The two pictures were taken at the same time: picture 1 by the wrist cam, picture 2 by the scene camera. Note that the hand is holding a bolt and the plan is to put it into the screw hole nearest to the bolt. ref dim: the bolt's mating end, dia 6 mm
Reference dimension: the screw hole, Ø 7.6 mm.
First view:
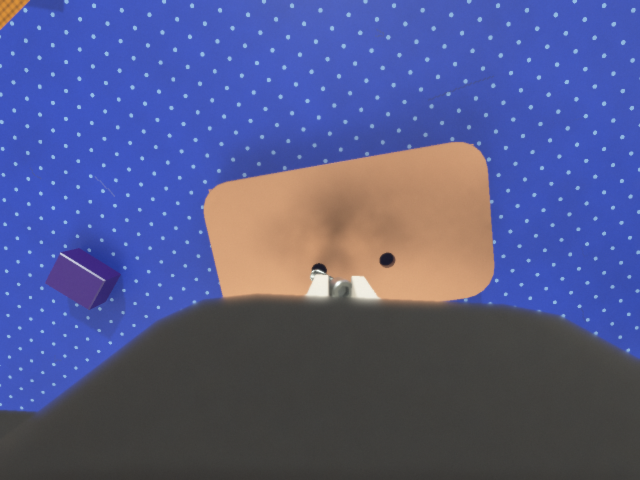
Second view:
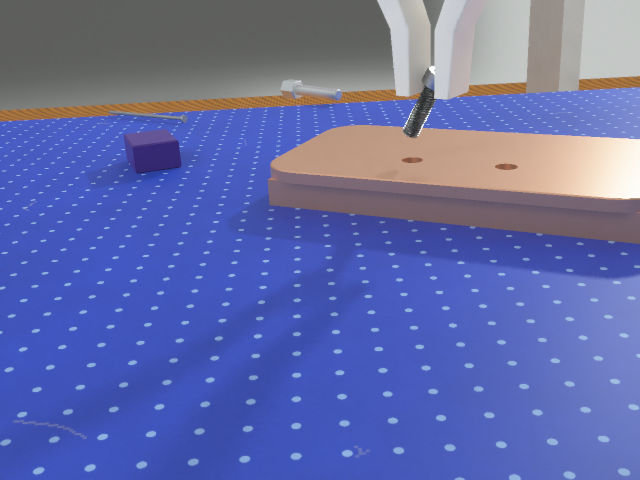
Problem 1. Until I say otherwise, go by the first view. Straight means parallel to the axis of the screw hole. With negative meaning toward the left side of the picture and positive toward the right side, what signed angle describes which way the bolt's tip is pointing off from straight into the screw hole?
-28°
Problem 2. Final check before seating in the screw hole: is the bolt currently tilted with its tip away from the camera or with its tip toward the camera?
It is tilted with its tip 5° away from the camera.
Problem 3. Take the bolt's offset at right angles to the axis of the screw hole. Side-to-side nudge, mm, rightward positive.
1.2 mm
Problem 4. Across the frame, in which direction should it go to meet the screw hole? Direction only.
right
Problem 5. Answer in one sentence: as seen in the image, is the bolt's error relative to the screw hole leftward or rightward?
Its error is leftward.
